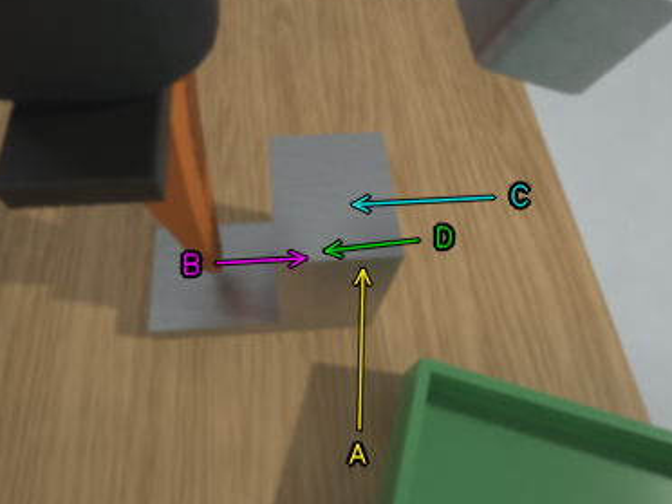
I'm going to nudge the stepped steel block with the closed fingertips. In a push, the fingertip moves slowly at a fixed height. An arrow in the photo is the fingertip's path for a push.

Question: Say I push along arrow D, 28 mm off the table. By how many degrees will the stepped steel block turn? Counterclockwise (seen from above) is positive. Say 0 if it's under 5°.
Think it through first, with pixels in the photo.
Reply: The push goes from [418, 240] to [326, 250].
In the photo, it goes mostly left.
The center of mass is at [301, 251].
The push's line passes through the center of mass.
Pushing left, through the center of mass, slides it with almost no turn.
Answer: 0
